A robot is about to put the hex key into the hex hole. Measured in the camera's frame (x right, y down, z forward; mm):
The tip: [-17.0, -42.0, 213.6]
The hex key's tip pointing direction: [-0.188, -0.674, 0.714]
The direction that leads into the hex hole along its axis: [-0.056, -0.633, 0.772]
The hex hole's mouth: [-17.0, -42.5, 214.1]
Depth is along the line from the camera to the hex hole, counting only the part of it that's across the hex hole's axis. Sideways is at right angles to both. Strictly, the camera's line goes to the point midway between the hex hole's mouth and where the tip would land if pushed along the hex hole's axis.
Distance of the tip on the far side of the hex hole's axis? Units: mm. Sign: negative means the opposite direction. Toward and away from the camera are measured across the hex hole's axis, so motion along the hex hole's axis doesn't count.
0.0
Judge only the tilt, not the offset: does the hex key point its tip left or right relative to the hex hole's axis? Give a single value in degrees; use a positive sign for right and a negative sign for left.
-8
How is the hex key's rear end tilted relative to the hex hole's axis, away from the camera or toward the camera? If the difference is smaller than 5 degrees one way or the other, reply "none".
none
